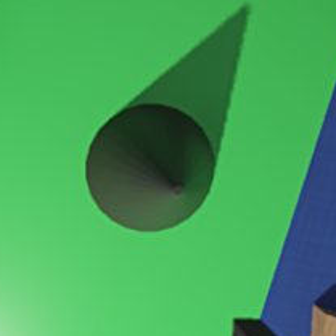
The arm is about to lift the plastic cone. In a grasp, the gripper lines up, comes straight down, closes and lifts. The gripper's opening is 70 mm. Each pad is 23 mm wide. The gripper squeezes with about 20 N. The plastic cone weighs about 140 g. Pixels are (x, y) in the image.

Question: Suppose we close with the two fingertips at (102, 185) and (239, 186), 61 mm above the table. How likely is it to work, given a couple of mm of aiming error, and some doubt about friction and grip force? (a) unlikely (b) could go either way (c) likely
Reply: b
